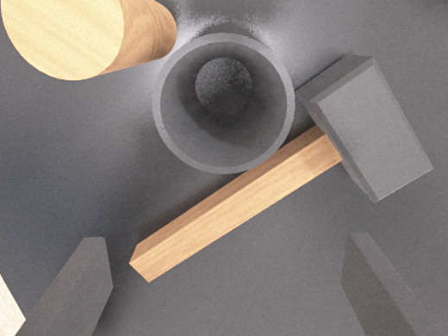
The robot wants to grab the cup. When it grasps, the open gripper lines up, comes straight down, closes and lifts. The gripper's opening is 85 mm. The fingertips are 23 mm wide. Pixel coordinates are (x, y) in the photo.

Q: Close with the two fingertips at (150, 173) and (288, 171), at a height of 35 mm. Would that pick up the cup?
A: No.
